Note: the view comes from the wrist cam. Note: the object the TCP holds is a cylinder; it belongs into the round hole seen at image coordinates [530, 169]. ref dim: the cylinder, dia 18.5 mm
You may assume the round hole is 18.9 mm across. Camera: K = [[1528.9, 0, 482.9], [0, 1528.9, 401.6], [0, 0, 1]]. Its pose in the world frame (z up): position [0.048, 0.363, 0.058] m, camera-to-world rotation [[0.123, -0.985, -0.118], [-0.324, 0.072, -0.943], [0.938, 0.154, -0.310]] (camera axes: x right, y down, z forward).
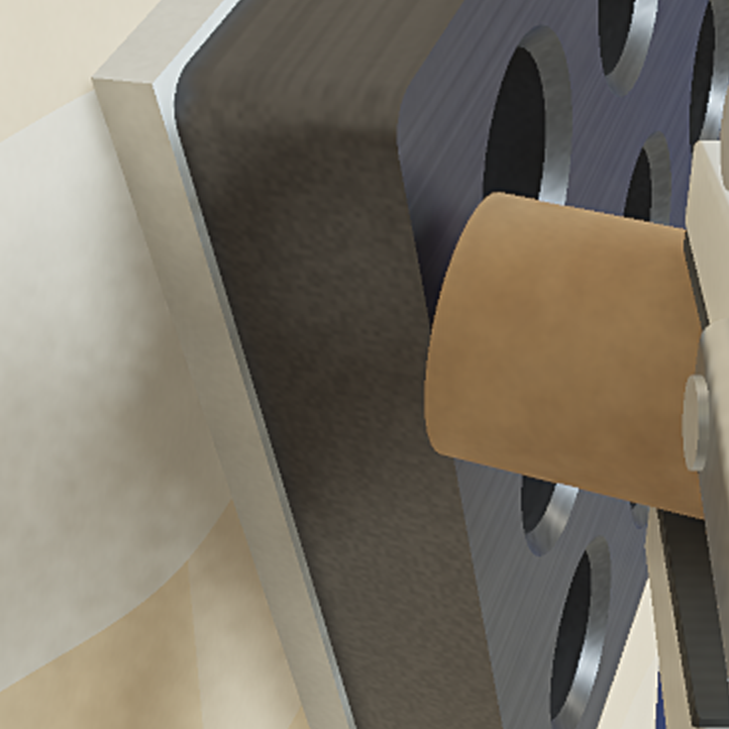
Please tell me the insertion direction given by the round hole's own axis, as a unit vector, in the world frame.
[0.00, 0.00, -1.00]
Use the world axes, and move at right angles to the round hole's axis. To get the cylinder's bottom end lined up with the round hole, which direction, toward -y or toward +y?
-y
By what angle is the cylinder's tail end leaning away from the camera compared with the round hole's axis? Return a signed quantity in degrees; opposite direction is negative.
3
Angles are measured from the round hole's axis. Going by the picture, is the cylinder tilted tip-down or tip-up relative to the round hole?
tip-up
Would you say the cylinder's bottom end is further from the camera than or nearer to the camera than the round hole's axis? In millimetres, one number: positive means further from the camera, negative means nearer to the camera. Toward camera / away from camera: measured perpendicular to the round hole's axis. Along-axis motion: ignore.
-17
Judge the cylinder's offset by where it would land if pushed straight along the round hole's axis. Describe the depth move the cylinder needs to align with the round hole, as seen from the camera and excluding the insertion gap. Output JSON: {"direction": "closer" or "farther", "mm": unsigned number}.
{"direction": "farther", "mm": 17}
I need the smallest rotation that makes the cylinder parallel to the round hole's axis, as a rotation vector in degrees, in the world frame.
[-3, 4, 0]
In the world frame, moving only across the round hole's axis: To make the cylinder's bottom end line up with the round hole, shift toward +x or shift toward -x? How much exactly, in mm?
12 mm +x
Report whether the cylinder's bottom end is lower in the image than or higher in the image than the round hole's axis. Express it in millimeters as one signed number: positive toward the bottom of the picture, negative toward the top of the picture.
12
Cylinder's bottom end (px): (473, 324)
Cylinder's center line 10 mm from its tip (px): (611, 355)
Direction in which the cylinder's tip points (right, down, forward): [-0.94, -0.22, 0.25]
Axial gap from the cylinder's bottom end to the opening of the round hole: 3 mm
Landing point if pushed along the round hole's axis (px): (436, 319)
